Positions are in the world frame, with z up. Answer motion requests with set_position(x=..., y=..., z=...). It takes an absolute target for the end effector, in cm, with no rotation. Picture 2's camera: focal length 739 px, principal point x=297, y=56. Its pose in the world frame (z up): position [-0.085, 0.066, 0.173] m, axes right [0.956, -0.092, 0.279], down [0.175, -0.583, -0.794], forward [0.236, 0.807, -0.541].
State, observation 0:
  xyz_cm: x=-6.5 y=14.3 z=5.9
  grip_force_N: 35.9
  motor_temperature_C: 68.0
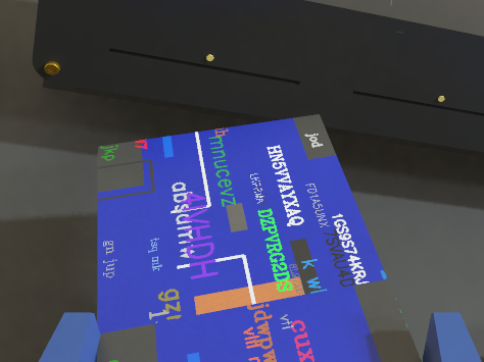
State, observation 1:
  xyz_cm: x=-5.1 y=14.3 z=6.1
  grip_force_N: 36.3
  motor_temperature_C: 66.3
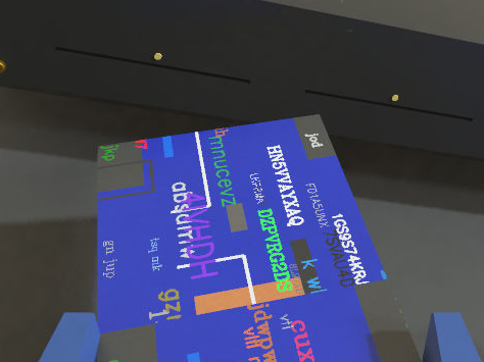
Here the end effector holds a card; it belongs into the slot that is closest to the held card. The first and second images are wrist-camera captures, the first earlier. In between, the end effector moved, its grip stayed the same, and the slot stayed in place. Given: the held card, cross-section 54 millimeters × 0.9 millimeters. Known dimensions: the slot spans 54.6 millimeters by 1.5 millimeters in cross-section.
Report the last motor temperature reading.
66.3 C

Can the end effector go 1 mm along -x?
set_position(x=-5.2, y=14.3, z=6.1)
